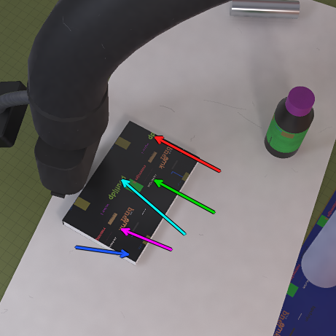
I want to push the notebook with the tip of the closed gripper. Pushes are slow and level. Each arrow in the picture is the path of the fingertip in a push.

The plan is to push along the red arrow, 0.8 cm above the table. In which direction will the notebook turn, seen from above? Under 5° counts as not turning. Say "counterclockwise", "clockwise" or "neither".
counterclockwise
